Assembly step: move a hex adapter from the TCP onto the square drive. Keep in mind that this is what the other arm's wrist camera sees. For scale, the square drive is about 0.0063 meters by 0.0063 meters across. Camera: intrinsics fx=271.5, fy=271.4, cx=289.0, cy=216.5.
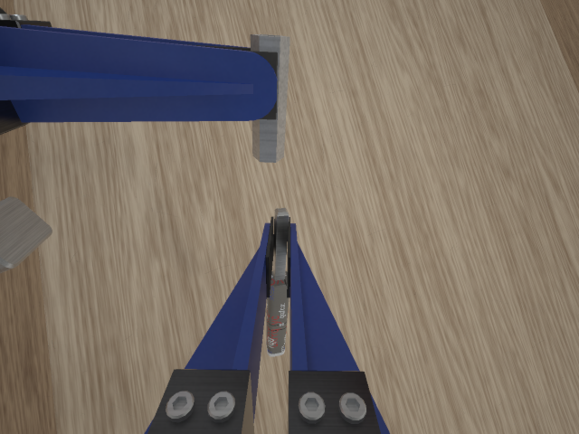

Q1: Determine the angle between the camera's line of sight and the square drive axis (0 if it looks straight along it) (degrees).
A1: 57

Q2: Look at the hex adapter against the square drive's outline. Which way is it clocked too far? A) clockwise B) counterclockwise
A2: A

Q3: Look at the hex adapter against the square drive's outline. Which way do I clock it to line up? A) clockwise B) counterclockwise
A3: B

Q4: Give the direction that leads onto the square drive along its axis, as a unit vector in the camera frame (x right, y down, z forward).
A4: [-0.06, 0.82, 0.57]

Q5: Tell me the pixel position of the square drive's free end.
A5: (281, 210)

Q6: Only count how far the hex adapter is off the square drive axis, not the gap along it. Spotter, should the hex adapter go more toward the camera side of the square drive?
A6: No

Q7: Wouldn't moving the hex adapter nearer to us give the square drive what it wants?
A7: No

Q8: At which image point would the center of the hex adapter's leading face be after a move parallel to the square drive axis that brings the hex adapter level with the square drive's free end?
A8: (267, 211)

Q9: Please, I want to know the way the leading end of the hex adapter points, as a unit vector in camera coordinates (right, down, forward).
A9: [-0.06, 0.81, 0.58]

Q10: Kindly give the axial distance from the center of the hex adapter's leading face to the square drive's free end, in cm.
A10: 2.82

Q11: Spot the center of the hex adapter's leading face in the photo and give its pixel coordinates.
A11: (268, 157)

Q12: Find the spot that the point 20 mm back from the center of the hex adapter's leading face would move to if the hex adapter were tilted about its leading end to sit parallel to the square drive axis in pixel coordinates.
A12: (268, 108)
